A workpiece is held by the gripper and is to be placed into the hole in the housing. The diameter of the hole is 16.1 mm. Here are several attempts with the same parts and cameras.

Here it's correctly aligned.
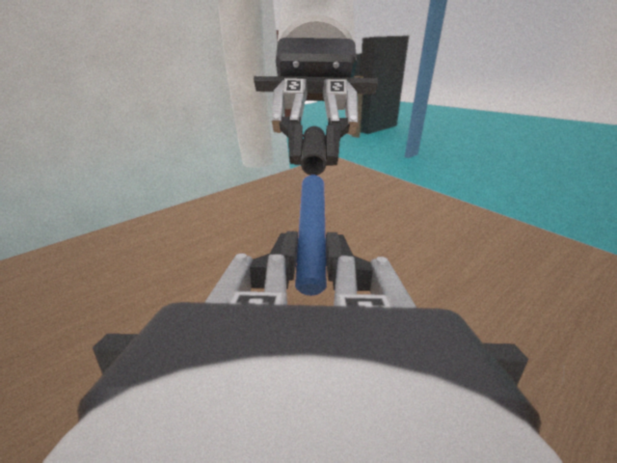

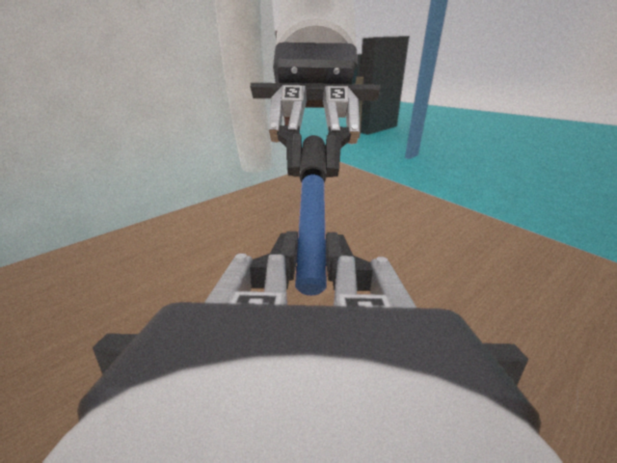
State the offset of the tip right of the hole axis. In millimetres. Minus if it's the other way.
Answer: +0.1

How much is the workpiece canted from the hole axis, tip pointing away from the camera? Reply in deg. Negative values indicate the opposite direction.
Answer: 0

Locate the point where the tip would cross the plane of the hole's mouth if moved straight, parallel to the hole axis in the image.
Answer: (313, 177)

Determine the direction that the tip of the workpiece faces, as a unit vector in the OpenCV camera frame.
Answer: [0.02, -0.75, 0.67]

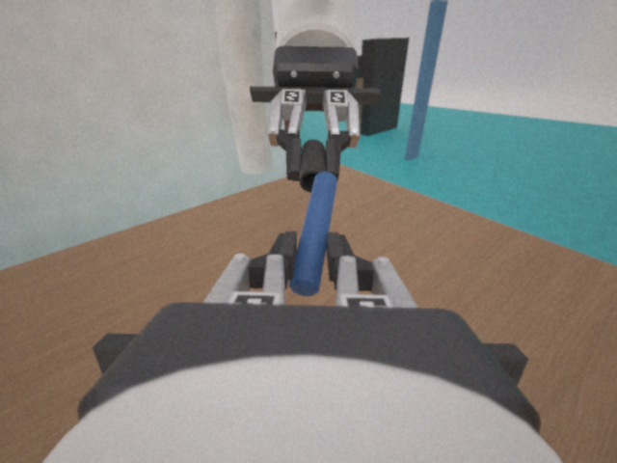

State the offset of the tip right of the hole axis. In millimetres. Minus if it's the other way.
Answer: +9.7

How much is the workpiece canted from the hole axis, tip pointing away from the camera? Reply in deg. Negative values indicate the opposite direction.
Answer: -4

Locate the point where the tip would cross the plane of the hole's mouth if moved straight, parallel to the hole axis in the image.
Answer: (326, 176)

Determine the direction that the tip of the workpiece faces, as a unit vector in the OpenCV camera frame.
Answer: [0.17, -0.78, 0.60]

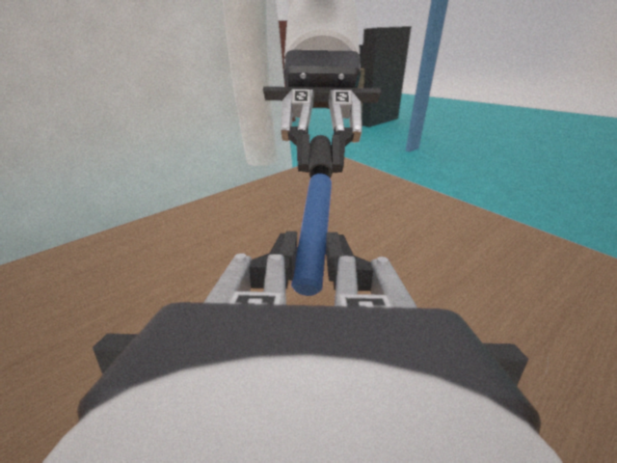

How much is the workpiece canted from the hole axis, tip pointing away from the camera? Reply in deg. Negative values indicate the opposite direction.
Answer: 0

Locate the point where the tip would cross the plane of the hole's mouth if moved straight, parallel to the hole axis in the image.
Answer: (320, 157)

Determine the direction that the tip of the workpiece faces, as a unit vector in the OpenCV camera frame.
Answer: [0.11, -0.76, 0.65]

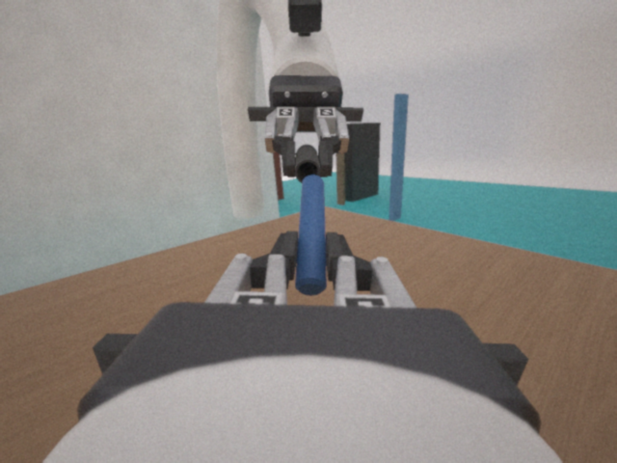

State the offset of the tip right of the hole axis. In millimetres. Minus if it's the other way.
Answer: +3.1

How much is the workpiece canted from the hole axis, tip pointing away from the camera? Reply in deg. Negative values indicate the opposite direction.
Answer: -15

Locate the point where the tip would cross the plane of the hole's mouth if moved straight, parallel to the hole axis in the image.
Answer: (312, 175)

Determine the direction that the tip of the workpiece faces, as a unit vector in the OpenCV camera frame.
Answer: [0.02, -0.75, 0.67]

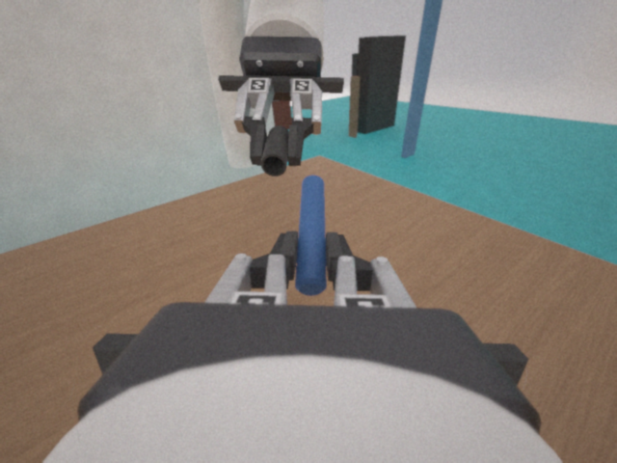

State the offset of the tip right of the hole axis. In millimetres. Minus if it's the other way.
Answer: +29.7

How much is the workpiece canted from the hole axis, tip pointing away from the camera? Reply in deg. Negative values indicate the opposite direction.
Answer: 0

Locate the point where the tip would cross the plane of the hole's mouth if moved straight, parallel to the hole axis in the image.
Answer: (313, 168)

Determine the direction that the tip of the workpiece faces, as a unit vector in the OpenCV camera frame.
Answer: [0.02, -0.75, 0.67]

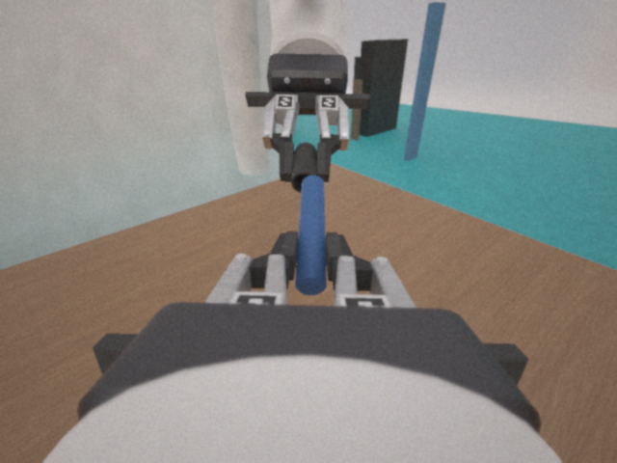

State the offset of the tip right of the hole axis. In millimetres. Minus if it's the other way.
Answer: +6.7

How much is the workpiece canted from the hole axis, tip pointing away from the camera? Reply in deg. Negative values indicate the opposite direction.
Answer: 0

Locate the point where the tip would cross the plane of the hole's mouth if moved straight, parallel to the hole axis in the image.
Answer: (313, 174)

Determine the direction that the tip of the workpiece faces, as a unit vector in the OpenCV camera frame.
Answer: [0.02, -0.74, 0.67]

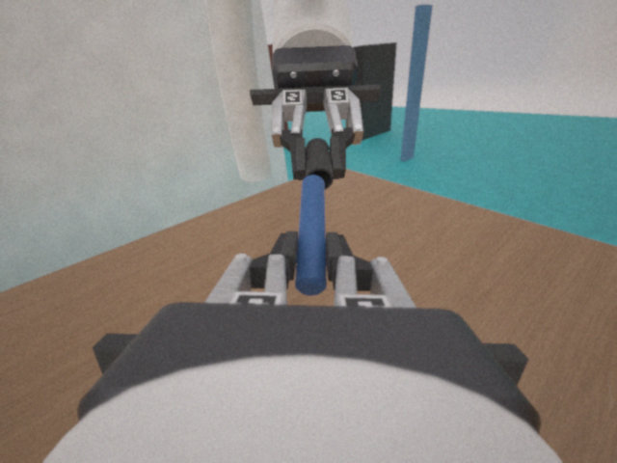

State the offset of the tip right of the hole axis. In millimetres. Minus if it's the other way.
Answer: -4.7

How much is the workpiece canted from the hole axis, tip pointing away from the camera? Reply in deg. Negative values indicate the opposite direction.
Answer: -2

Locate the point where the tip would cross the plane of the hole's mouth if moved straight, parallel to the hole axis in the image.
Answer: (313, 181)

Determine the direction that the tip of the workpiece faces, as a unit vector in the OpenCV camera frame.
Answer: [0.02, -0.75, 0.67]
